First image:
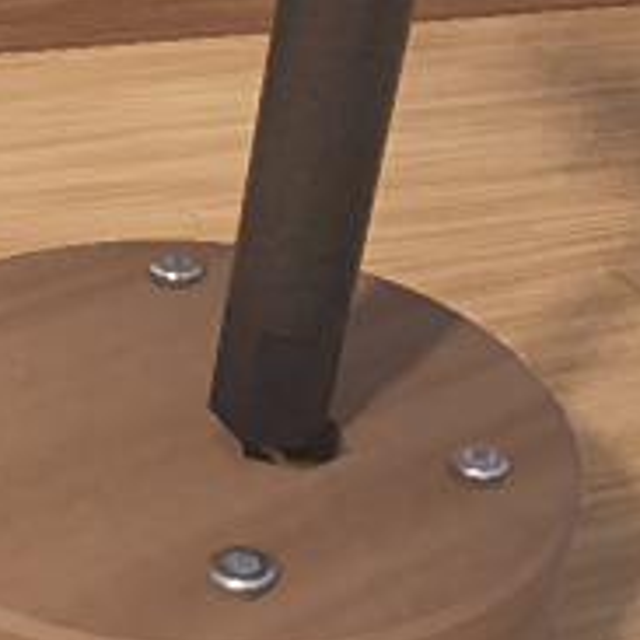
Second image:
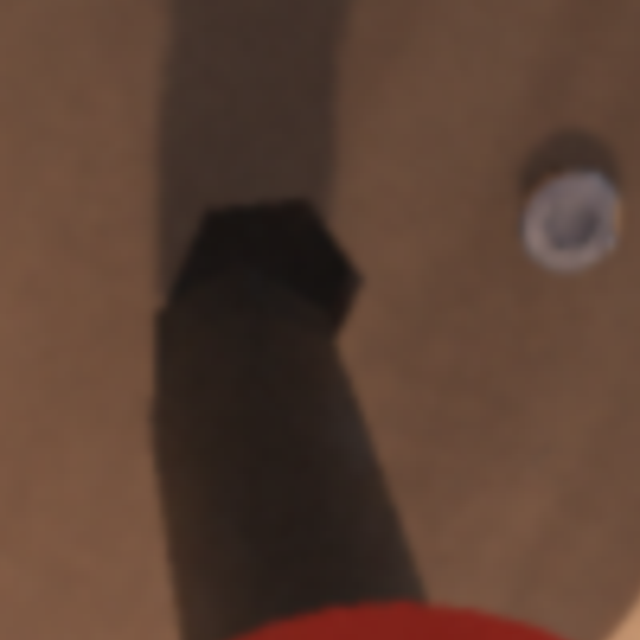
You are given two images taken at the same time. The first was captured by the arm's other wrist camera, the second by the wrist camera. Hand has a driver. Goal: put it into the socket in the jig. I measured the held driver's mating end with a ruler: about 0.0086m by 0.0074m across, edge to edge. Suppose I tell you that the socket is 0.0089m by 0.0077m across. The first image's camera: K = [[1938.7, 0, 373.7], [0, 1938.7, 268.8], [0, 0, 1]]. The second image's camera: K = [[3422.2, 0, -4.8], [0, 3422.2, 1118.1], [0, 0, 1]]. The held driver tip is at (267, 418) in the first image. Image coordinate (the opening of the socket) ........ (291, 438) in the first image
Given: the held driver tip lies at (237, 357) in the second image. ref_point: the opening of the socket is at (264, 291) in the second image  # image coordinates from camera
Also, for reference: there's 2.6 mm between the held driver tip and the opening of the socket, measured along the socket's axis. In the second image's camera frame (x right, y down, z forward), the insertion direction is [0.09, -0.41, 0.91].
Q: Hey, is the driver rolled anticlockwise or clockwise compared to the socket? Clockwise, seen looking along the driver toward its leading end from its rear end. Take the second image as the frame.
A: Anticlockwise
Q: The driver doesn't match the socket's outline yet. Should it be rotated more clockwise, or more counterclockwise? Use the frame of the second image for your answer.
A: It should be rotated more clockwise.
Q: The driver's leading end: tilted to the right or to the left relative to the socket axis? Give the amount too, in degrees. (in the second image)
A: Left, 5 degrees
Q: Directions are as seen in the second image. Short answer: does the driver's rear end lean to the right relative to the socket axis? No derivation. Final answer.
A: Yes
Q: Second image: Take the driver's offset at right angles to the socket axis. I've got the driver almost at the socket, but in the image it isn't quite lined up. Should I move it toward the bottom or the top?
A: top
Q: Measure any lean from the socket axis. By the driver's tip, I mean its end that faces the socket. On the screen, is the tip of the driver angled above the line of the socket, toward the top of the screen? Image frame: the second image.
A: Yes
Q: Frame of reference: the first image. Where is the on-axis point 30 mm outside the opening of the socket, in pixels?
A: (335, 51)
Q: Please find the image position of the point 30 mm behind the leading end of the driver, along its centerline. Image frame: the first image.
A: (338, 39)
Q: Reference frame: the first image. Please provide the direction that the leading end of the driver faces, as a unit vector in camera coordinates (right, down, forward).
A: [-0.18, 0.84, 0.52]
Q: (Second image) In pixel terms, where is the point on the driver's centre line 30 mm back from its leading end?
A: (290, 570)
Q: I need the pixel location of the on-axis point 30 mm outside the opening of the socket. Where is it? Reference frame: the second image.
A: (247, 450)
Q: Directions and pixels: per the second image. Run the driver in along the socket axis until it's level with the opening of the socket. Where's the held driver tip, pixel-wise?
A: (239, 345)
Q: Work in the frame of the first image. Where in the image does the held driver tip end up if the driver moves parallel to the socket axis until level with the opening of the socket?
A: (263, 449)
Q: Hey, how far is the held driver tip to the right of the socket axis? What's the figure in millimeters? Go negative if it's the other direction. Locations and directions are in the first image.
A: -1.9
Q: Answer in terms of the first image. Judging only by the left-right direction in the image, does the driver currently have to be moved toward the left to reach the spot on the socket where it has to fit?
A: No
